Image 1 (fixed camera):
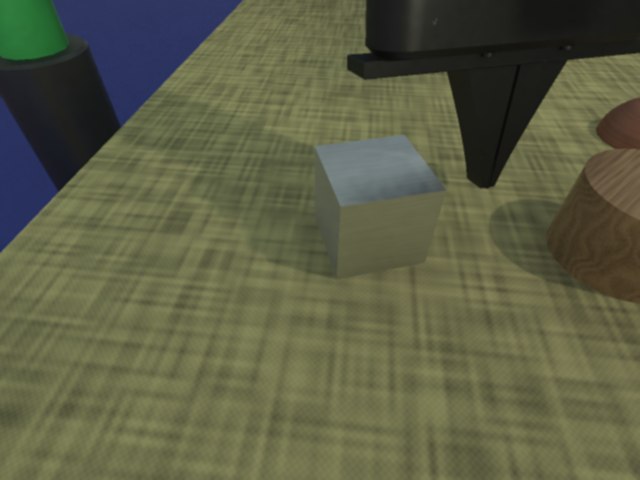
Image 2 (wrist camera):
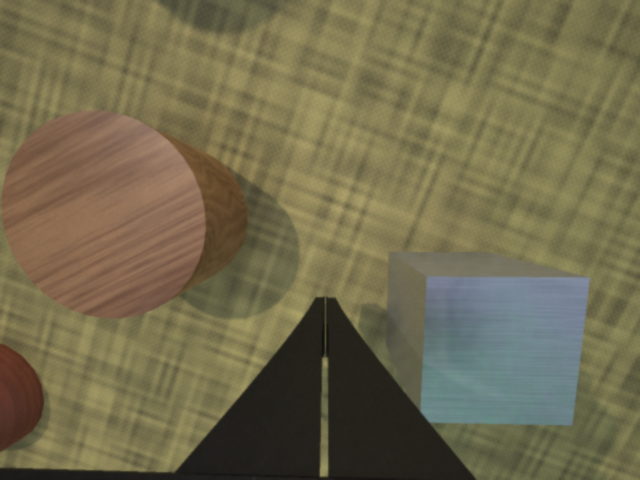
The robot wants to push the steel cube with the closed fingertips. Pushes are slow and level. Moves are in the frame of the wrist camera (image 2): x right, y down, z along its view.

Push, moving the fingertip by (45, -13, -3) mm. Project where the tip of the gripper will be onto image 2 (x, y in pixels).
(454, 276)

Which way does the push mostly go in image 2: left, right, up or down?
right

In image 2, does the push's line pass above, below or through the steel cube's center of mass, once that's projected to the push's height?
Above it

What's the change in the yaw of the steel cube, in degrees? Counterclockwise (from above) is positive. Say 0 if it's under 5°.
-22

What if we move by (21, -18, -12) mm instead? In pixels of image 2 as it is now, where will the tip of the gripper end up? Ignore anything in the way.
(393, 265)

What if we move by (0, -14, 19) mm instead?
(324, 267)

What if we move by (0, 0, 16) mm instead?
(324, 301)

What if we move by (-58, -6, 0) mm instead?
(164, 293)

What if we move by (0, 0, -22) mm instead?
(327, 334)
